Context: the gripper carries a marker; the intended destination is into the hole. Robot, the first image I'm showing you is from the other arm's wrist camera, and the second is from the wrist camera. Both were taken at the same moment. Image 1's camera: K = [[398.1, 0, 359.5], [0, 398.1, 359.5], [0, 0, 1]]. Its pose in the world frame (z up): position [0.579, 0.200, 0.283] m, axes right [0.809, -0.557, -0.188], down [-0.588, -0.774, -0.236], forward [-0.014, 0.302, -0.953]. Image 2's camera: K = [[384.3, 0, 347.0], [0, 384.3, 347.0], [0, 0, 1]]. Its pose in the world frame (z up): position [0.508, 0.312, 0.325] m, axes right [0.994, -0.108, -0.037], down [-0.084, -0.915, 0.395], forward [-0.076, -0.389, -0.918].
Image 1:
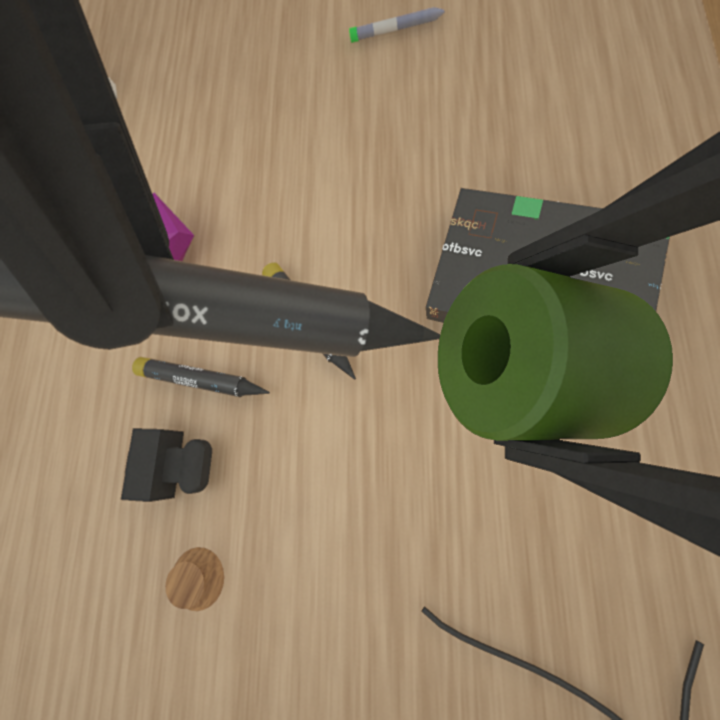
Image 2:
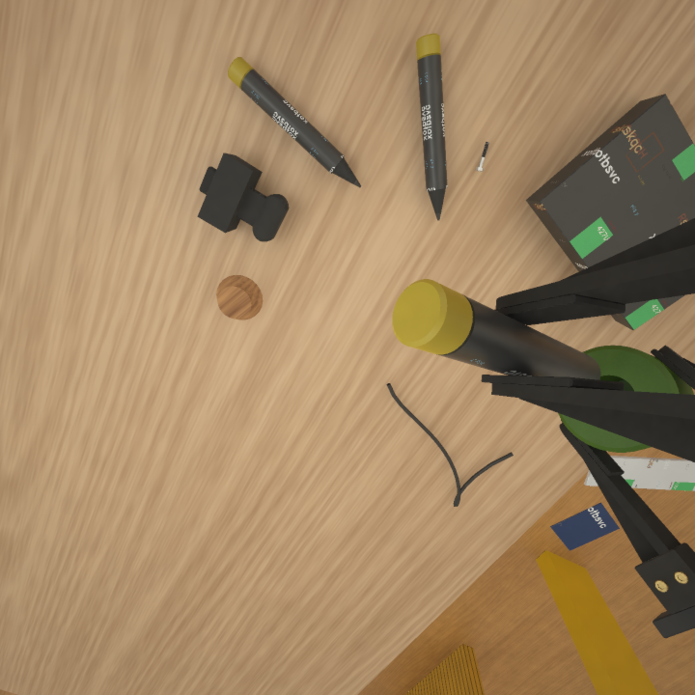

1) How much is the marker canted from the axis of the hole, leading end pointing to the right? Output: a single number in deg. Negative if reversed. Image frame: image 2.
1.3
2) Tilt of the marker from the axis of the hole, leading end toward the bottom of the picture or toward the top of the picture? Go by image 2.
Down
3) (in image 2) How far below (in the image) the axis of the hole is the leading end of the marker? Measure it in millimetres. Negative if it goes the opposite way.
-5.8
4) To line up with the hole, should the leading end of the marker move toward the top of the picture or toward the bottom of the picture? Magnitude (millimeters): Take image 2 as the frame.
Down, 5.8 mm
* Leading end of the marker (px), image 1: [438, 336]
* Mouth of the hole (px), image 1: [484, 350]
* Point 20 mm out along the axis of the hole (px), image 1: [420, 342]
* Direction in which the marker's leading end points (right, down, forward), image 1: [0.94, 0.10, 0.34]
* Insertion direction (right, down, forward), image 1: [0.91, 0.08, 0.42]
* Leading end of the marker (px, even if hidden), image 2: [598, 381]
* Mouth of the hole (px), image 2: [609, 396]
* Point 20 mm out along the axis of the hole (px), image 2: [594, 395]
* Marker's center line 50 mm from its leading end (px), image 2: [545, 361]
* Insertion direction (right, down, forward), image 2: [0.75, 0.11, 0.66]
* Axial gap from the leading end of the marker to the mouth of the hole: 11.1 mm
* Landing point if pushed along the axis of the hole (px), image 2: [606, 383]
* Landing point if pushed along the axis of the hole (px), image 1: [471, 340]
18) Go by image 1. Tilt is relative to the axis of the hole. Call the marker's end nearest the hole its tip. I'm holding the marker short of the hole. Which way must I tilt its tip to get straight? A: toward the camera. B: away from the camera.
B
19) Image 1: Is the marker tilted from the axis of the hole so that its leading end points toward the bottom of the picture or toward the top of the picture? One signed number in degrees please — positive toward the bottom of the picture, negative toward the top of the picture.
1.1
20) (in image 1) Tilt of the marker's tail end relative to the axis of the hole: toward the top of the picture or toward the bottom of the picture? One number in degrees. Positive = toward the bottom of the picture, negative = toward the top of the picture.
-1.1
